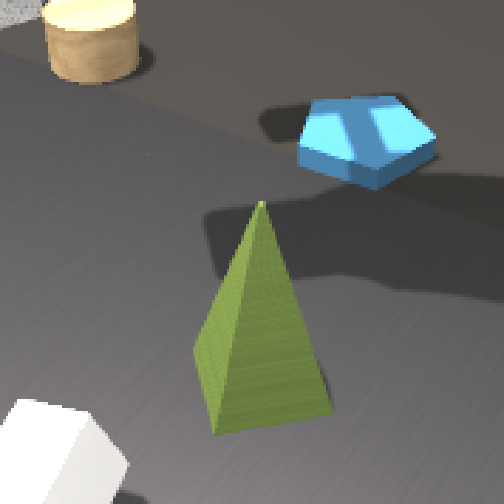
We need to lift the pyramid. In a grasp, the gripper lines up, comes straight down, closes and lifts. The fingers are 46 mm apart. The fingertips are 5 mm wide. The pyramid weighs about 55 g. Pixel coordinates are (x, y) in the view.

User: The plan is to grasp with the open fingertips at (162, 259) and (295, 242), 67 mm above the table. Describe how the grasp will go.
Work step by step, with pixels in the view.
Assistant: Way in: clear.
The fingers overlap it by 18 mm from their tips.
Width at the pads: 12 mm
Once gripped, the pads press on it about 15° from head-on.
Weight: about 55 g
Center of mass: (261, 339), 0 mm horizontally from the middle of where it's gripped
The pads can hold that.
Answer: It's held firmly, and lifts cleanly.
